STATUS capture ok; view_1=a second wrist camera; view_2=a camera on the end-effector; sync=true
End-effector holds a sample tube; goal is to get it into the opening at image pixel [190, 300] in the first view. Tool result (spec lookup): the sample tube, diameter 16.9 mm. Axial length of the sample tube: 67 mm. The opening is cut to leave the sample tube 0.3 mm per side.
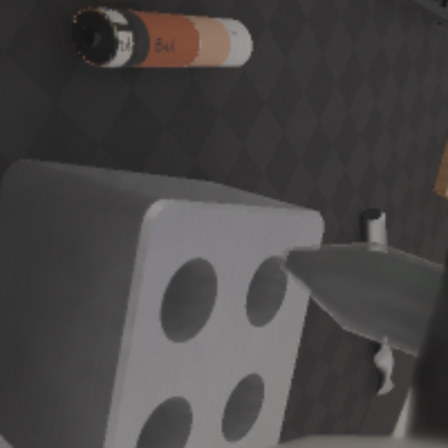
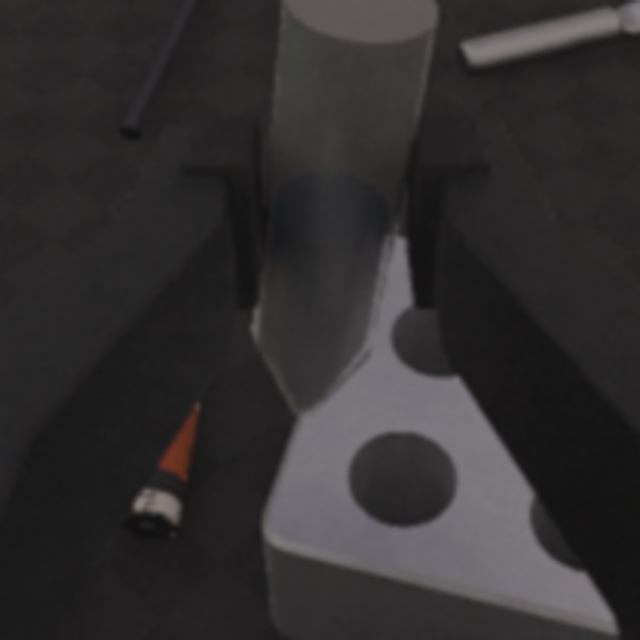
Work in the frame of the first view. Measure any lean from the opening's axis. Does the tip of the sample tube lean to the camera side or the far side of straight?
It leans to the camera side, by 8°.
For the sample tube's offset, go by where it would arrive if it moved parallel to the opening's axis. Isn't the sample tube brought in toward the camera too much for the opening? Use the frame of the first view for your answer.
Yes
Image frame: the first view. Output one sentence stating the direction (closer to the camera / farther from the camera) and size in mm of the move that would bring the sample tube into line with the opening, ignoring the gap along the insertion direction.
Move it 7.5 mm farther from the camera.
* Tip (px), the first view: [285, 258]
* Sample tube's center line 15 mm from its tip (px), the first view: [361, 285]
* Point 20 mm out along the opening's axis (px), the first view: [279, 329]
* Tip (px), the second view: [304, 405]
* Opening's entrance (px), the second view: [402, 477]
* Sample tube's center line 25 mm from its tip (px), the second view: [322, 279]
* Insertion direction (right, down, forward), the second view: [0.00, 0.71, 0.70]
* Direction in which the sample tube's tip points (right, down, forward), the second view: [-0.11, 0.77, 0.62]
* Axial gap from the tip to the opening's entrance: 20.7 mm
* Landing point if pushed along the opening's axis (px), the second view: [307, 480]
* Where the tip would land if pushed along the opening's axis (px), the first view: [189, 229]
